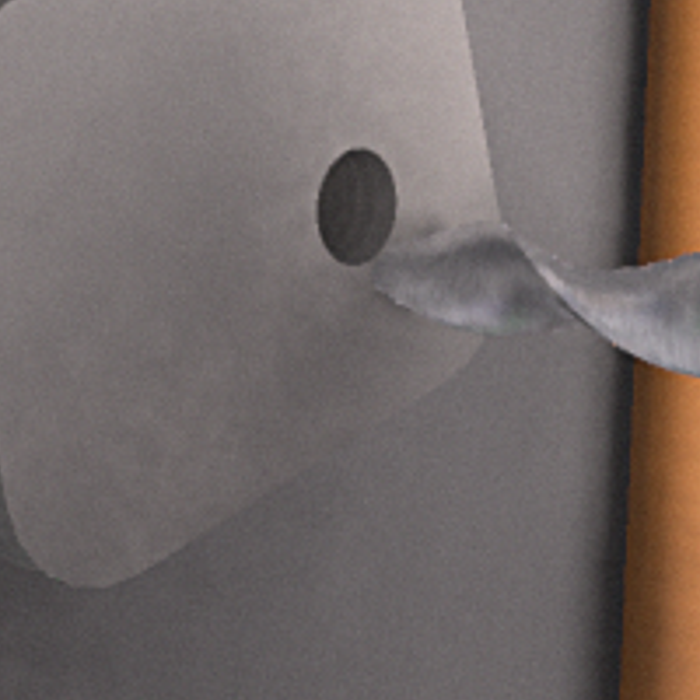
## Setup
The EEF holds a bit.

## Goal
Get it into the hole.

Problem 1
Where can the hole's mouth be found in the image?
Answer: (357, 206)

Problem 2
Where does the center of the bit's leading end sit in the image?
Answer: (407, 263)

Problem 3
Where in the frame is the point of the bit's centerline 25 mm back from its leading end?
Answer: (652, 304)

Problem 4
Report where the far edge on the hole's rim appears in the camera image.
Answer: (395, 212)

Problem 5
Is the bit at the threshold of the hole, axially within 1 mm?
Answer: yes

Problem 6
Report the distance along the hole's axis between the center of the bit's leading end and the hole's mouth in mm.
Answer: 0.2 mm

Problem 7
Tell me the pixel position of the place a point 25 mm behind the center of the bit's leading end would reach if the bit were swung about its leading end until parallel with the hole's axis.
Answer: (652, 304)

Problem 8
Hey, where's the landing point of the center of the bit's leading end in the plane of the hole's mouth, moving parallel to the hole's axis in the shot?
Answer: (406, 263)

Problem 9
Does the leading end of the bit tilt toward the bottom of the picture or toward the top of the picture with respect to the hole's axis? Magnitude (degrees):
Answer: 0°

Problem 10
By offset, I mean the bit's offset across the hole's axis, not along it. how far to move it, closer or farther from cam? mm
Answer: closer, 6.7 mm

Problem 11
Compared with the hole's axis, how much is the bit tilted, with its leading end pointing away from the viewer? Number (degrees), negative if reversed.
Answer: 0

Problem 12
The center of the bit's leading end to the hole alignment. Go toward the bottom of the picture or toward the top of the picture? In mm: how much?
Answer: up, 3.8 mm

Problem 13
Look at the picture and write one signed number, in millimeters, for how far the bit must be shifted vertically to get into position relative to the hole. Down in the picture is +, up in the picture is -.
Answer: -3.8 mm
